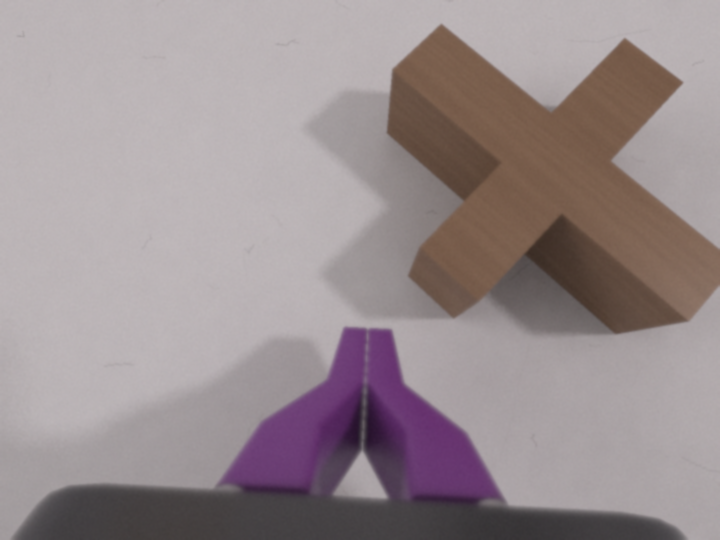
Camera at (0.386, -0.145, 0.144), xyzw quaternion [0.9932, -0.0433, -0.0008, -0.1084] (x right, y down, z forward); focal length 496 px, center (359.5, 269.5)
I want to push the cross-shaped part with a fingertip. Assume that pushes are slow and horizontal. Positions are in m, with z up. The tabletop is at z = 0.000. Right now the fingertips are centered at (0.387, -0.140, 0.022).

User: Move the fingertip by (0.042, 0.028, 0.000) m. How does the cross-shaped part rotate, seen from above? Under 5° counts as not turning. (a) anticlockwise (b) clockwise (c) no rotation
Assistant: a
